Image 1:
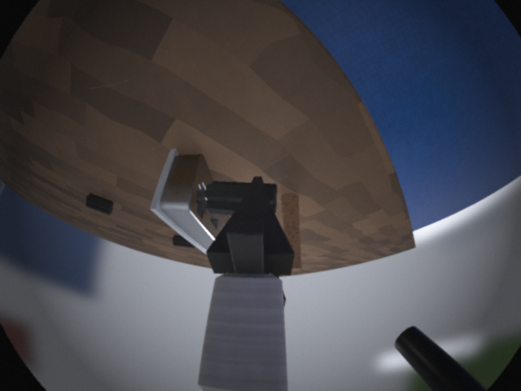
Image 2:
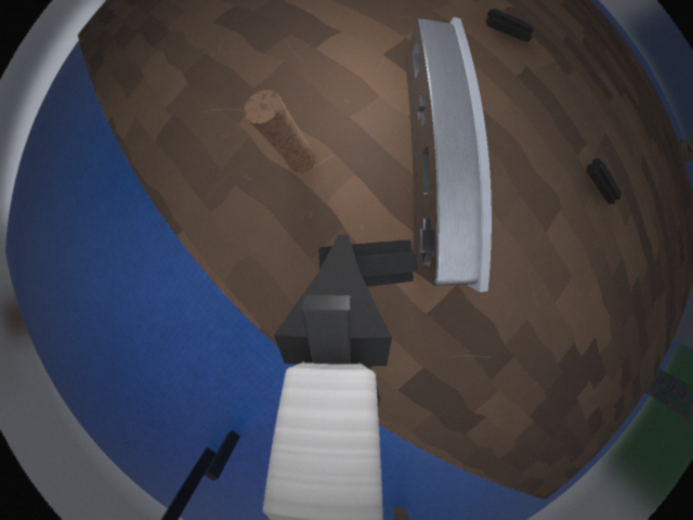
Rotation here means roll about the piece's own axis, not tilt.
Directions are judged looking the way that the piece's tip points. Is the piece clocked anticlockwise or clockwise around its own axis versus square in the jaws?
anticlockwise
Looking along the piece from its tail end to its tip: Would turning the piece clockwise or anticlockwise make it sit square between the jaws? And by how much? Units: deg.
29 degrees clockwise
